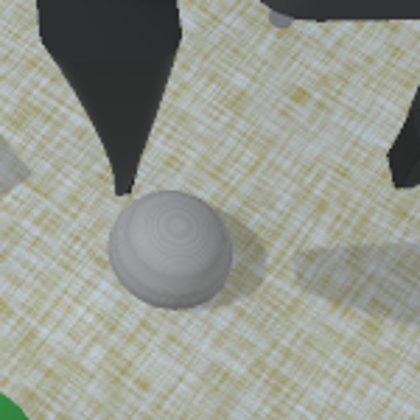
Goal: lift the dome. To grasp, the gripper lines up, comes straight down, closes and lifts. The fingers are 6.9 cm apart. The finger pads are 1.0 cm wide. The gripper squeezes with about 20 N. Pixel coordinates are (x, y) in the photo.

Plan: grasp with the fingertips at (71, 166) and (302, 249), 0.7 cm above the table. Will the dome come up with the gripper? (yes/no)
no
